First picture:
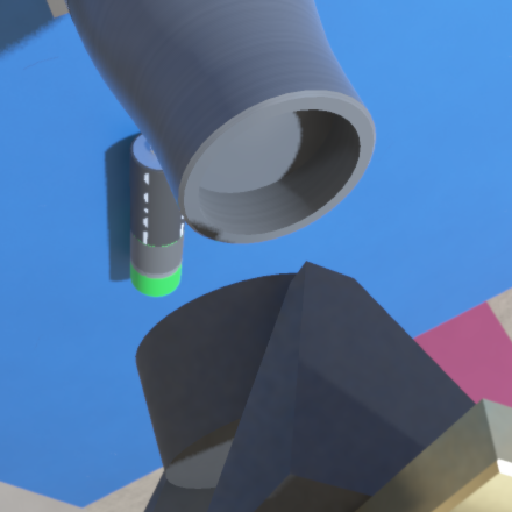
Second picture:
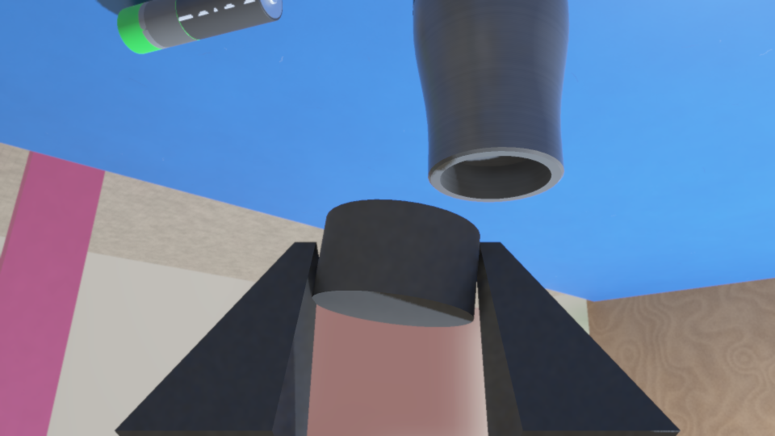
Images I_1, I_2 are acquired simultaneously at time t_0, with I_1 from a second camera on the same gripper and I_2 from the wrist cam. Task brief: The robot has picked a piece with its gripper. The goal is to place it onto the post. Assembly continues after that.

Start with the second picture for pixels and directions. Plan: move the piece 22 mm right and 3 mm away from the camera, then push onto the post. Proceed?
Not yet. Tilt the piece's back end 5 deg right, pivoting on its leading end. Then make that move, and slide it straight on.
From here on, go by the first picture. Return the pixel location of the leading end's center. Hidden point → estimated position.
[243, 332]
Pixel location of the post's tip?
[280, 177]
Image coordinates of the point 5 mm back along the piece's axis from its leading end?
[252, 359]
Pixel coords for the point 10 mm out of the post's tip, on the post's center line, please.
[305, 224]
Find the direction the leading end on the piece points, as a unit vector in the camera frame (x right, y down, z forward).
[-0.30, -0.85, 0.43]
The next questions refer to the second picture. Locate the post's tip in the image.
[494, 179]
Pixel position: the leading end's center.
[402, 228]
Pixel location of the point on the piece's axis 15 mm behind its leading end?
[395, 290]
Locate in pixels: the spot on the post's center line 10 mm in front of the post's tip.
[496, 217]
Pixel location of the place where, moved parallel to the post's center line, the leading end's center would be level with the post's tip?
[404, 175]
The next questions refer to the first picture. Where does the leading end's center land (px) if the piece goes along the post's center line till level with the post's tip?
[215, 268]
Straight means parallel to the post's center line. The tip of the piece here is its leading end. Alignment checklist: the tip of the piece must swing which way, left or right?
left
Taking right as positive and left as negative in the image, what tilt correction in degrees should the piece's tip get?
-5°
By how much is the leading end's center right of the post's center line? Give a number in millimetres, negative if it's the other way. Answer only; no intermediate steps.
-16
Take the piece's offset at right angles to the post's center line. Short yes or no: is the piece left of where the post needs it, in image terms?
Yes
